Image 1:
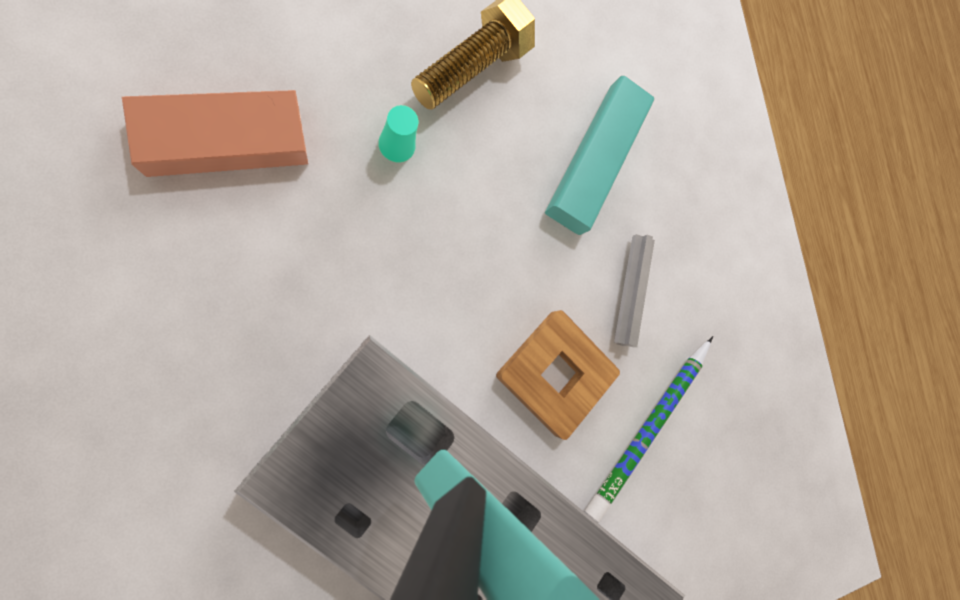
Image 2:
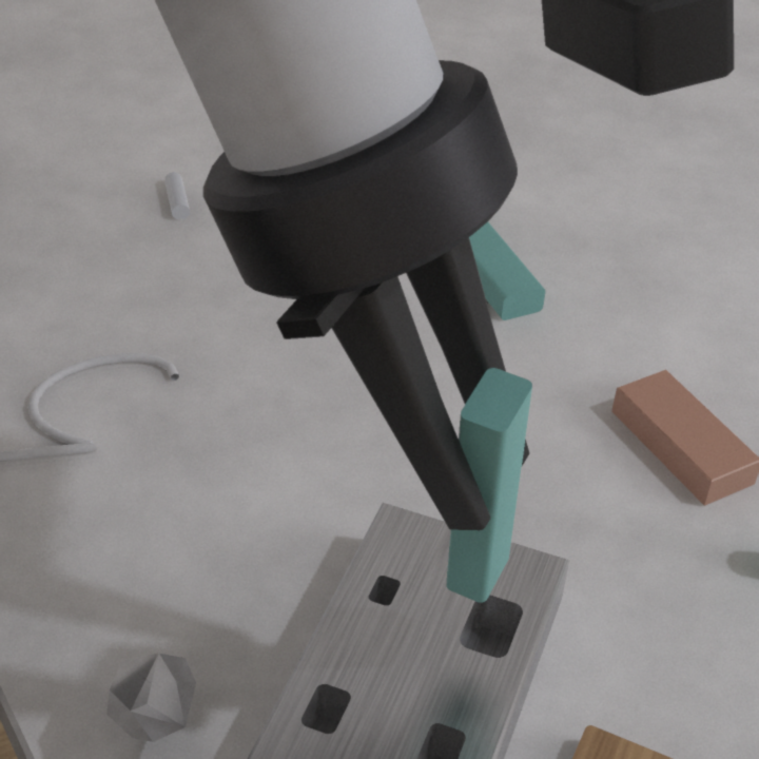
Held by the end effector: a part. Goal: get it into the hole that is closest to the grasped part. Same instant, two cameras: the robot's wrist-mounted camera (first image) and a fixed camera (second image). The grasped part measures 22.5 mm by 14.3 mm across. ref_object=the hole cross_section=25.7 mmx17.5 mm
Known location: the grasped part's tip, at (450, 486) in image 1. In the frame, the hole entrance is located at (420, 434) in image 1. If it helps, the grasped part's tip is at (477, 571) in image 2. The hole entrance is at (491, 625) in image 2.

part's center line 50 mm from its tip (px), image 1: (509, 557)
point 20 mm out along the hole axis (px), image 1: (428, 443)
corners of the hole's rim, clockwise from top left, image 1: (410, 396), (458, 435), (431, 471), (381, 432)
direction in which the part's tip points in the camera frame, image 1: [-0.32, 0.05, 0.94]
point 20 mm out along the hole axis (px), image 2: (497, 588)
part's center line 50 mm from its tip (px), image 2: (488, 472)
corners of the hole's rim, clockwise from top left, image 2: (479, 591), (525, 606), (504, 660), (456, 644)
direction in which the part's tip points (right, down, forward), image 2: [-0.01, 0.70, 0.72]
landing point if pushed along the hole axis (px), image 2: (468, 642)
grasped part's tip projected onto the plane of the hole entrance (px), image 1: (431, 460)
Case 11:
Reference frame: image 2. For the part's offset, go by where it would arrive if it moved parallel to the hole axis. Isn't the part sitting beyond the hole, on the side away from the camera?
No
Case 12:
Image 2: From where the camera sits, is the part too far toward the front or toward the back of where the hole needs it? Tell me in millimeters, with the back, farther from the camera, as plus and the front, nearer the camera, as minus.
-8.9 mm
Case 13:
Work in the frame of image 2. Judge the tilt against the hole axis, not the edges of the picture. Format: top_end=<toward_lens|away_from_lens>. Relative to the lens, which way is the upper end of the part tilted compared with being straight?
top_end=toward_lens
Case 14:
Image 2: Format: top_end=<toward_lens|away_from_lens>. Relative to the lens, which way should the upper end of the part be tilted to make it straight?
top_end=away_from_lens
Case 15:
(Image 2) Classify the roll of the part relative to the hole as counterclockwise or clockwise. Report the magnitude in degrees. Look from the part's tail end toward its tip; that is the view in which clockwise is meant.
clockwise, 6°
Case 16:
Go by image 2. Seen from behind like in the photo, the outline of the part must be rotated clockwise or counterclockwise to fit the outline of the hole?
counterclockwise
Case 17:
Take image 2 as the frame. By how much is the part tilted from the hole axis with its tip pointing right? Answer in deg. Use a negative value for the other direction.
1
